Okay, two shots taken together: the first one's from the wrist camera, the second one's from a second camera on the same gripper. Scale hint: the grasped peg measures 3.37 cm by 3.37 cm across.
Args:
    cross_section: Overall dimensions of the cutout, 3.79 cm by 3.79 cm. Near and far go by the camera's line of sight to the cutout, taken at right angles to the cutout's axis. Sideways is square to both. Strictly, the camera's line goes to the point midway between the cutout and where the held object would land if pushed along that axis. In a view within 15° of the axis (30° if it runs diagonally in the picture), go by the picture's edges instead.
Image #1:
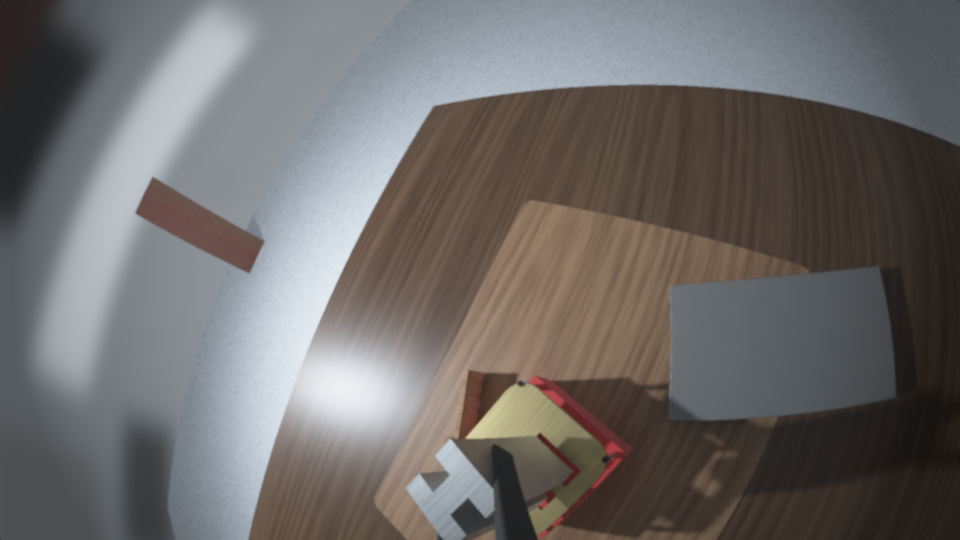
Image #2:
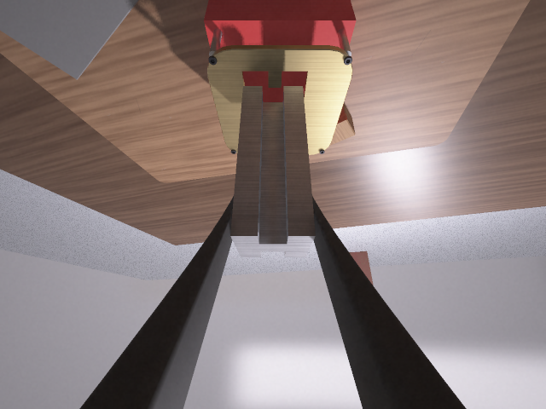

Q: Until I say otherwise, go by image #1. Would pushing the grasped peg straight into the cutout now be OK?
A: Yes. It's lined up and straight, so guide it straight in.
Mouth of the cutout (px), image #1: [540, 471]
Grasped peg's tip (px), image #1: [536, 472]
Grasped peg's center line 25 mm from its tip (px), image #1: [518, 477]
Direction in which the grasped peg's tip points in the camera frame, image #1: [0.52, 0.39, 0.76]
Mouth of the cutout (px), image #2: [274, 98]
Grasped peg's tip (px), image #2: [272, 110]
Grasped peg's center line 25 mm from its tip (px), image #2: [272, 140]
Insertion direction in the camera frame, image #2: [0.00, -0.89, 0.45]
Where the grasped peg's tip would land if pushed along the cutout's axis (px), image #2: [272, 99]
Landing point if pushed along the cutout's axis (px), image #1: [541, 470]
